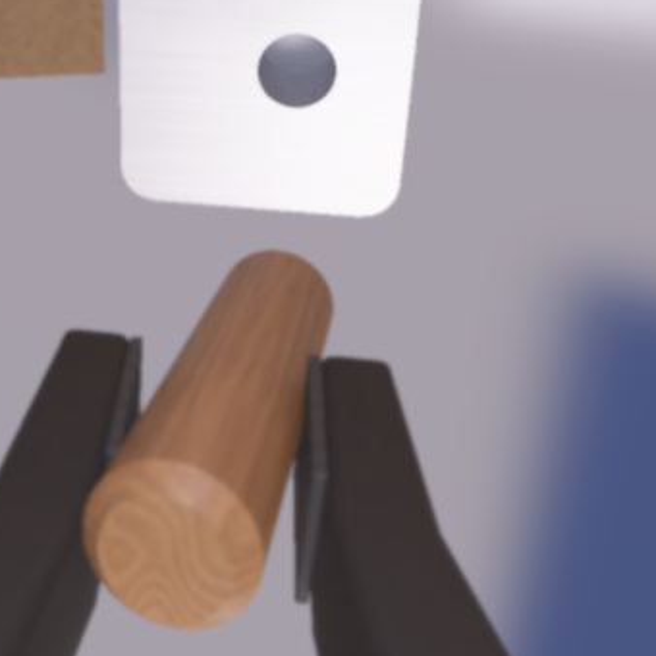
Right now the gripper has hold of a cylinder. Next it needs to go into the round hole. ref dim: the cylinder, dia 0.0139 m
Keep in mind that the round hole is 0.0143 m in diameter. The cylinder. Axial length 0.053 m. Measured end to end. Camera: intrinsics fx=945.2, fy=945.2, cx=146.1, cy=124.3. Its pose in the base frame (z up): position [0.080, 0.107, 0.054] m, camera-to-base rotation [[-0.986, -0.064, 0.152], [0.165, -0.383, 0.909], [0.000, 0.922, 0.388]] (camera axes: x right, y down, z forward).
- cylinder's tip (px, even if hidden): (278, 298)
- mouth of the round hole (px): (296, 71)
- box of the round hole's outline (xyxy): [256, 33, 337, 108]
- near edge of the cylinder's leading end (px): (282, 259)
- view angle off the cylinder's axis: 23.2 deg
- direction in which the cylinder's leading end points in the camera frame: [0.29, -0.19, 0.94]
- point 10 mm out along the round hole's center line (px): (295, 91)
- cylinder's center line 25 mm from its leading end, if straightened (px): (269, 435)
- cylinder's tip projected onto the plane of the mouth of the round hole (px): (290, 119)
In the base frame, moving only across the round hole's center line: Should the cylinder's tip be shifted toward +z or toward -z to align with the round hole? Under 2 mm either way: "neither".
-z
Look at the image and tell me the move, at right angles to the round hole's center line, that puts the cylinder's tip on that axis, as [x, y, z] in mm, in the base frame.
[-0.5, 0.0, -9.3]
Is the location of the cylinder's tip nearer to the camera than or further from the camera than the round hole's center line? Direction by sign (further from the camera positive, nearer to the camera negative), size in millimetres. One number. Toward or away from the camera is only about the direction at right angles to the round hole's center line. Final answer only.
+9.3
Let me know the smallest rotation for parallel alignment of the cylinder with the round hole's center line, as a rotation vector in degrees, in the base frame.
[-11, 0, -8]
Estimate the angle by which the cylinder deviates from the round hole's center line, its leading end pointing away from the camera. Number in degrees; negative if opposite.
+11.0
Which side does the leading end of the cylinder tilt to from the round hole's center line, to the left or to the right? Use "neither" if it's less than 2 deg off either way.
right
